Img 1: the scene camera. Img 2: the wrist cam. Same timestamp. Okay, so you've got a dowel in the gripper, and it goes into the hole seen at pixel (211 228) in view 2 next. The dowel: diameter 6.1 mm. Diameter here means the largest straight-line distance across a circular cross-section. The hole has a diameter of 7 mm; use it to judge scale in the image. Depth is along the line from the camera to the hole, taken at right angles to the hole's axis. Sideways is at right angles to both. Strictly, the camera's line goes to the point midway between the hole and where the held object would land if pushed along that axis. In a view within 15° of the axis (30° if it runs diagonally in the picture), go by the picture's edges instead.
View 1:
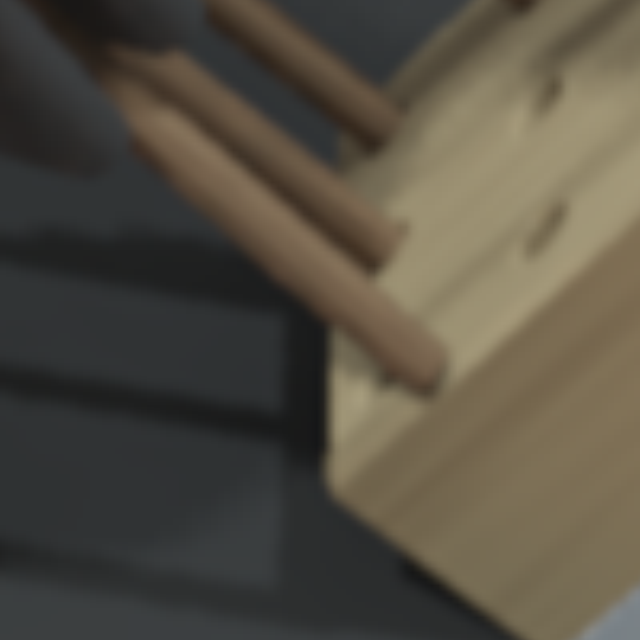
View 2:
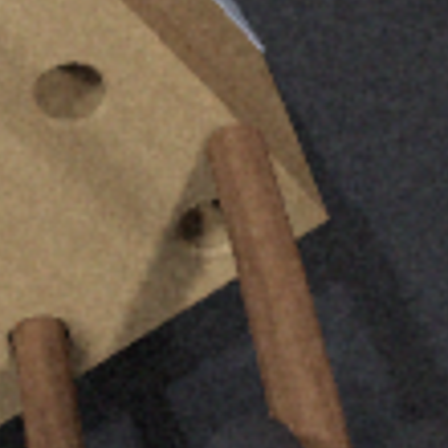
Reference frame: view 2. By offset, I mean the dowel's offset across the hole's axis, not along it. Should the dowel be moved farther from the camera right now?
Yes
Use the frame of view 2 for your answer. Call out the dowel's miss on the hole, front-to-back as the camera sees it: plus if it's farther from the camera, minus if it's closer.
-10.8 mm
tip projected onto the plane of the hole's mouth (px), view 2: (233, 141)
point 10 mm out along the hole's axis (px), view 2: (231, 293)
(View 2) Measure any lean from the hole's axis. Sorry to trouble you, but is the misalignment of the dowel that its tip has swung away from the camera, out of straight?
Yes
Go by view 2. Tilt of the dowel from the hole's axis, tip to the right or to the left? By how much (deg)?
2.3° right
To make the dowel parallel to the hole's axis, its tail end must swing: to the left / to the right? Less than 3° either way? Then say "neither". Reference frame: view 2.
neither
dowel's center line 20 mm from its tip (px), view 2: (272, 278)
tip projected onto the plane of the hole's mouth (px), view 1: (435, 374)
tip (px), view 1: (430, 371)
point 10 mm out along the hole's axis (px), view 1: (312, 323)
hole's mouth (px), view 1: (382, 376)
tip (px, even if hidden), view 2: (235, 145)
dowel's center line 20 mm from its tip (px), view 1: (294, 253)
